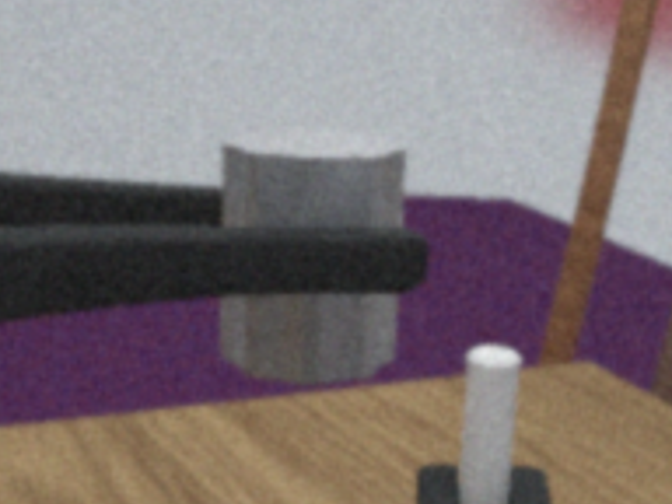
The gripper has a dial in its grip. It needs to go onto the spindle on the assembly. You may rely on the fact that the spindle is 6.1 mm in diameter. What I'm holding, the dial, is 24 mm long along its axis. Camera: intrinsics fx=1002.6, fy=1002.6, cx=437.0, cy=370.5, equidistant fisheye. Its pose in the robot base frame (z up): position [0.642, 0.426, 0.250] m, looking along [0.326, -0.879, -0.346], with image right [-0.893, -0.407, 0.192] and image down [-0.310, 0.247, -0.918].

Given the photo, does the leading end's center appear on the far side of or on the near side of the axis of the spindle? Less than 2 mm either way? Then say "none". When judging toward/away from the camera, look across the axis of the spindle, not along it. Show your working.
Leading end at (307, 353), spindle at (494, 353)
Gap along the axis ≈ 0.5 mm
Pushed straight on, it lands at (307, 357)
Its miss has a component of 12.0 px to the near side
Scale that way ≈ 2.8 px/mm
Offset = 12.0 / 2.8 = 4.3 mm
Answer: near side
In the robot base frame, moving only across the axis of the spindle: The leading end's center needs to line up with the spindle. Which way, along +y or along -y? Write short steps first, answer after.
Move right ≈ 21.3 mm, along [-0.89, -0.43, 0.14]
Move to the far side ≈ 4.3 mm, along [0.43, -0.90, -0.02]
y: 21.3 × -0.43 + 4.3 × -0.9 = -13.0 mm
Answer: -y
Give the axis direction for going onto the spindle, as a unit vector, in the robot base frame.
[-0.14, -0.04, -0.99]
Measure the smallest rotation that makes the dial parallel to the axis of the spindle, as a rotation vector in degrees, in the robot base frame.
[2, 2, 0]
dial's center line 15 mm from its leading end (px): (311, 222)
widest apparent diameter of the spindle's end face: 43 px
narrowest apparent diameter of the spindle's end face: 13 px
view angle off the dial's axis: 69 degrees
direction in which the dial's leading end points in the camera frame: [-0.07, 0.93, 0.37]
